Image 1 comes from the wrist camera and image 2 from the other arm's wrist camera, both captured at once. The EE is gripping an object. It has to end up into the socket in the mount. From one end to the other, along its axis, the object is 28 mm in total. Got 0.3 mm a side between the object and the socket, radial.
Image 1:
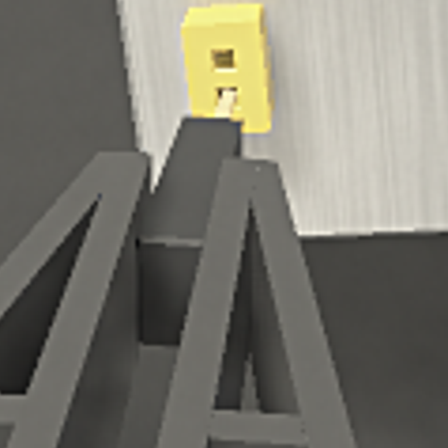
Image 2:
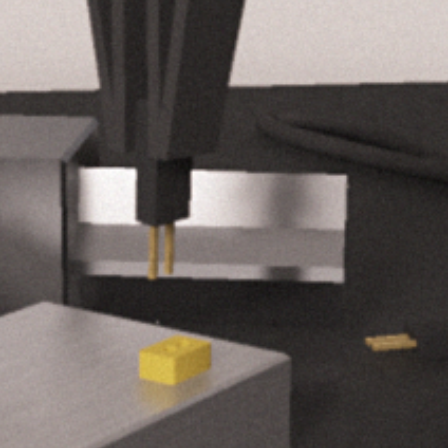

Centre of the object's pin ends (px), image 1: (229, 116)
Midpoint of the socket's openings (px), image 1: (226, 79)
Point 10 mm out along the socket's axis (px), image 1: (213, 127)
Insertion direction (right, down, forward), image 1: [0.12, -0.37, 0.92]
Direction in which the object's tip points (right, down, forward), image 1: [0.16, -0.37, 0.91]
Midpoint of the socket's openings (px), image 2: (175, 346)
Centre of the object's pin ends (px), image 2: (160, 275)
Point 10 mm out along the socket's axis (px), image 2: (175, 284)
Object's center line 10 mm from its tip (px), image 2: (162, 213)
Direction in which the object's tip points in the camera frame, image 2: [-0.04, 0.96, 0.28]
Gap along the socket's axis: 1.15 cm
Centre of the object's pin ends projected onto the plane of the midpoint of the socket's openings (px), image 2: (161, 346)
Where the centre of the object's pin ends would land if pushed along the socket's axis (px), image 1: (242, 61)
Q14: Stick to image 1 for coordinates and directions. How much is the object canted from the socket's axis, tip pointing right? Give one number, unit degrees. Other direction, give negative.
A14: 2
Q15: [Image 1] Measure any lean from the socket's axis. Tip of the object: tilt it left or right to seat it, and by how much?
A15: Left by 2°
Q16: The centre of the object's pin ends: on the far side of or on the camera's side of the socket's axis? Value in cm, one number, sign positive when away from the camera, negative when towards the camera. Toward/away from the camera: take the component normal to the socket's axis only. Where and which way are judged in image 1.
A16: -0.20
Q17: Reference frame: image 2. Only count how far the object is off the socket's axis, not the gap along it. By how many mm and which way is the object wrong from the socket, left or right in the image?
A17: 2.2 mm left
